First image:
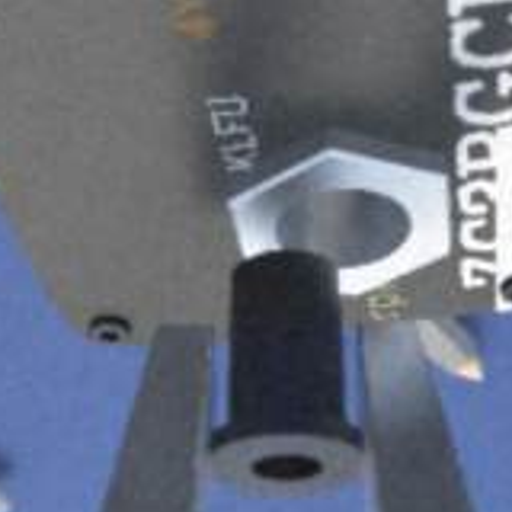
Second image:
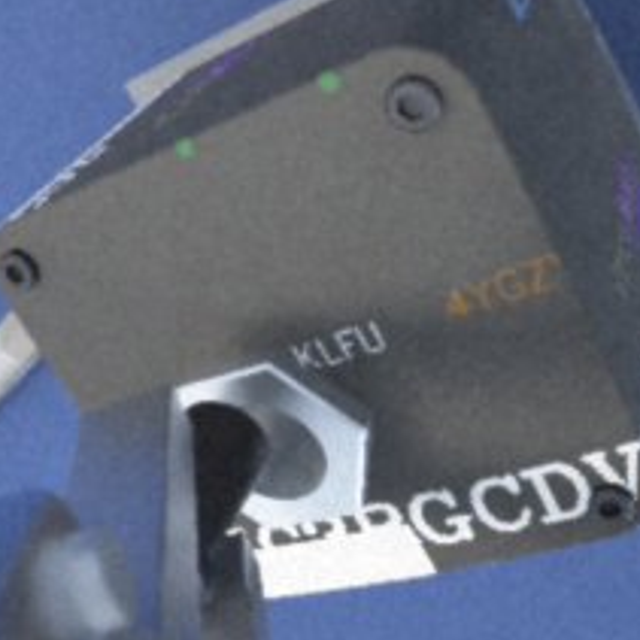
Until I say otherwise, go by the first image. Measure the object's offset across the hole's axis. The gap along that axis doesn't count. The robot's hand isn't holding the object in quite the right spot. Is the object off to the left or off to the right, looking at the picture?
It's off to the left.
